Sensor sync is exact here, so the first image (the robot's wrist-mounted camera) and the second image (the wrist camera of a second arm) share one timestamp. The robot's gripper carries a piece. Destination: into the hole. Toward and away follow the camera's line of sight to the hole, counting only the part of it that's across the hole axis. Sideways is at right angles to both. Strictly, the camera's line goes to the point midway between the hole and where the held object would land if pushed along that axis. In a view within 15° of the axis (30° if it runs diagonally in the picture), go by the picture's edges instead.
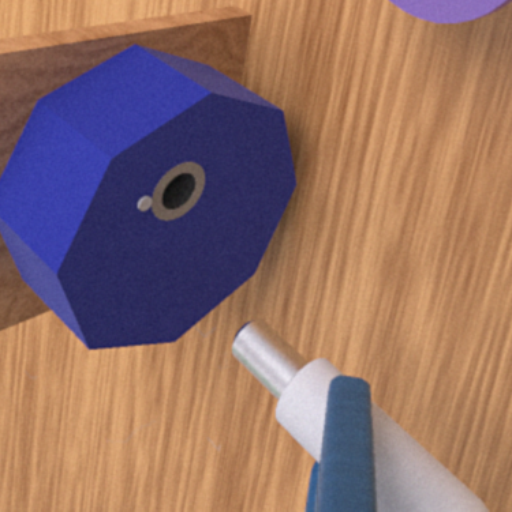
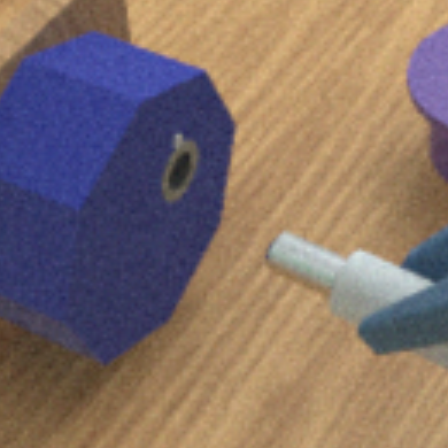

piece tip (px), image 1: (245, 333)
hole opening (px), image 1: (178, 191)
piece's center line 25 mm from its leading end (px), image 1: (388, 472)
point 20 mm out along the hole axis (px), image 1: (272, 263)
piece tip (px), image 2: (274, 248)
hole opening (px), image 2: (180, 171)
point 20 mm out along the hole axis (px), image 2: (307, 220)
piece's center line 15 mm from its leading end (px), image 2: (375, 295)
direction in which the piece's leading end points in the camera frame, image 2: [-0.83, -0.34, 0.45]
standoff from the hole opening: 20.4 mm
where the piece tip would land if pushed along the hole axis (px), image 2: (141, 195)
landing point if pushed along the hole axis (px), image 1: (152, 253)
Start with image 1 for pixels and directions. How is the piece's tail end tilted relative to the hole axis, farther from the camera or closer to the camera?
farther
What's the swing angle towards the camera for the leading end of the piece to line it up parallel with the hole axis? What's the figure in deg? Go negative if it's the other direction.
-3
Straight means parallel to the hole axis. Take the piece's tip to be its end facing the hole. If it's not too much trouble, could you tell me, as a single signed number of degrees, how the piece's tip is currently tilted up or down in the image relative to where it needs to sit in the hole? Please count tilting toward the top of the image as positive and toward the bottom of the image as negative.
+3°
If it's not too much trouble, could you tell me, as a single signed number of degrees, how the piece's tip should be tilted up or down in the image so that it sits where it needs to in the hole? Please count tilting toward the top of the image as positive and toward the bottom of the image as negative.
-3°
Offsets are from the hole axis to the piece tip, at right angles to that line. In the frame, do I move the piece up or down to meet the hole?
up
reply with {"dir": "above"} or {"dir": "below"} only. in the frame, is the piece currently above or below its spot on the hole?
{"dir": "below"}
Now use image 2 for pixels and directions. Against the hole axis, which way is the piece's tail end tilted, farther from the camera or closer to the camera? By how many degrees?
closer, 2 degrees
